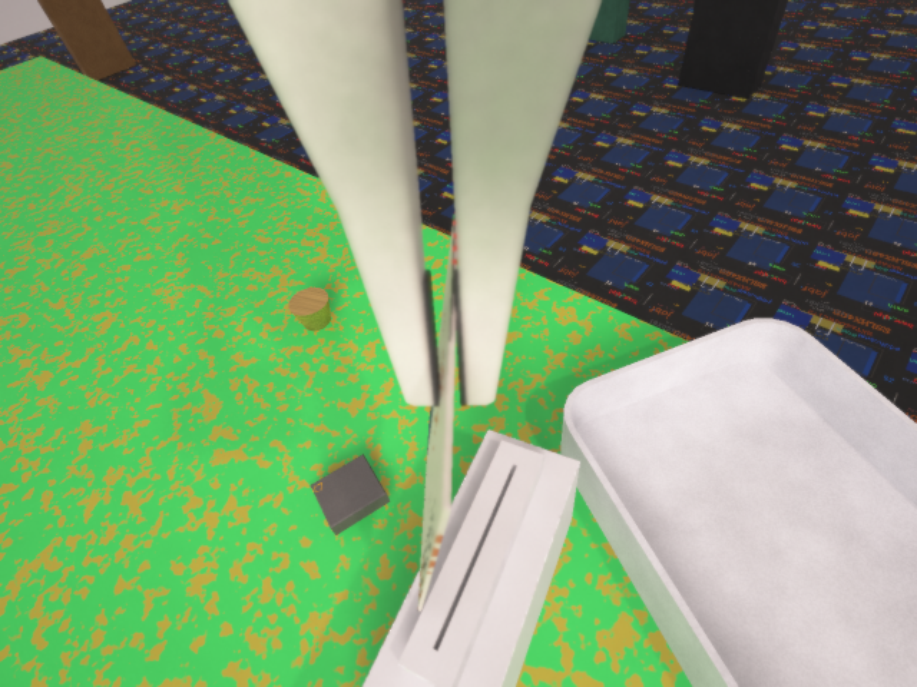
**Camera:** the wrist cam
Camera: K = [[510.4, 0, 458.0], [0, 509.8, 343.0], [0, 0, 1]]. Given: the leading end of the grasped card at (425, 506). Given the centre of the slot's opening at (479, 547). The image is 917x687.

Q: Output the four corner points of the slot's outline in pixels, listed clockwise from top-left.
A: (512, 466), (516, 468), (439, 647), (434, 644)
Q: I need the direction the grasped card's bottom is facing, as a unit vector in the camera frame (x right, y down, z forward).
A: [-0.10, 0.57, 0.81]
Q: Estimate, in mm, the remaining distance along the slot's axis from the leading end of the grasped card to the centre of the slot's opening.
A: 3.6 mm
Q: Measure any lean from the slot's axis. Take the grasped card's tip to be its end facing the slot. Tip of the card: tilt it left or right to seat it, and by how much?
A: Right by 10°
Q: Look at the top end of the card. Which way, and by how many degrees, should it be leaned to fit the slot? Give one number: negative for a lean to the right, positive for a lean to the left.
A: +10°
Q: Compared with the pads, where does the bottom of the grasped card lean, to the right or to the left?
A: Left
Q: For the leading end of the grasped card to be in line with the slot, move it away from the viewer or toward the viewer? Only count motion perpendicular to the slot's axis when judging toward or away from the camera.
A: Toward
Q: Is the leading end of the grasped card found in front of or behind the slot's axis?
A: Behind
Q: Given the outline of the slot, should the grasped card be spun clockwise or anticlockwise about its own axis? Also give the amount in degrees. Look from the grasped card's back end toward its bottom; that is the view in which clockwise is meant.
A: Clockwise, 24 deg
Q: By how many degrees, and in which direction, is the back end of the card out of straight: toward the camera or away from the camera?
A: 10°, toward the camera
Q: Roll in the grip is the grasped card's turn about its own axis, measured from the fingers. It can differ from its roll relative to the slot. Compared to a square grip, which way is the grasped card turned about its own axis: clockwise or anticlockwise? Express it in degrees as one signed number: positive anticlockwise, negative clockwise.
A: 0
